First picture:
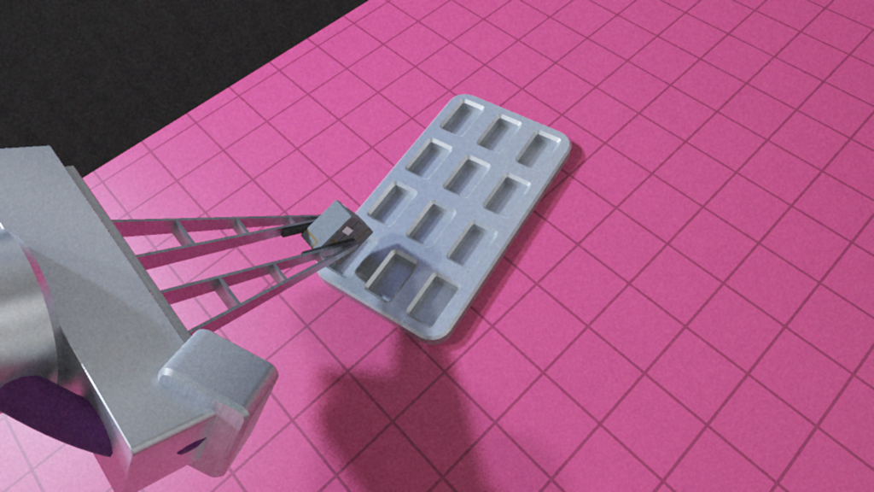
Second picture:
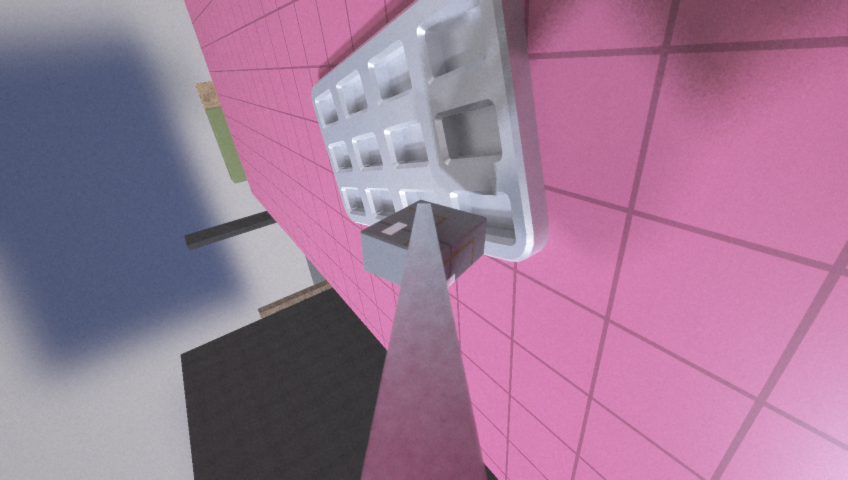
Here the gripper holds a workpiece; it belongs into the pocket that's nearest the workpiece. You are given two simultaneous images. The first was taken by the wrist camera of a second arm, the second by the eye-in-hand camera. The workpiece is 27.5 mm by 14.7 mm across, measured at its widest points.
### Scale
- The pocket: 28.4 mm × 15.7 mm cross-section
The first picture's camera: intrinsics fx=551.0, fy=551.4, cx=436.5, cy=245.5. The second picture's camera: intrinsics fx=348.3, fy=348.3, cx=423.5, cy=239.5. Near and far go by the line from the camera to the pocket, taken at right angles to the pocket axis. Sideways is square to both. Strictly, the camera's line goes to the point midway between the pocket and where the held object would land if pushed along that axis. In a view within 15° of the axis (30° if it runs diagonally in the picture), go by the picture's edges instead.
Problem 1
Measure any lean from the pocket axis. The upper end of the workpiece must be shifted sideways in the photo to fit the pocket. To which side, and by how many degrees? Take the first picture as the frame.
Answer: Right, 16°

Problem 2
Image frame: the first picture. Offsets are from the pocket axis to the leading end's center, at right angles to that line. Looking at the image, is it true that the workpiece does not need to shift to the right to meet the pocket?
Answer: Yes

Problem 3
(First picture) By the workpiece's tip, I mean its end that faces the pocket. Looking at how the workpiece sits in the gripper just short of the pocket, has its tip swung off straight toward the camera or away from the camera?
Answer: Its tip has swung 11° away from the camera.

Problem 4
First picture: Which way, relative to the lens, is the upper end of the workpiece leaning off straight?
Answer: Toward the lens

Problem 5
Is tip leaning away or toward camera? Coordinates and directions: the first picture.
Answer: away

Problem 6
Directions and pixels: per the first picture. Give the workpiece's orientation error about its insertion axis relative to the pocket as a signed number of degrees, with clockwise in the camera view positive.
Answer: 17°

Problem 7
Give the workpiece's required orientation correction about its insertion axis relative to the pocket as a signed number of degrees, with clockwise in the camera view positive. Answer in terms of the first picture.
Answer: -17°

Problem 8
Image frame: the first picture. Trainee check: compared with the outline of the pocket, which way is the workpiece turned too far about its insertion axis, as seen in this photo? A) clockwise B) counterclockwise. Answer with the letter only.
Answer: A
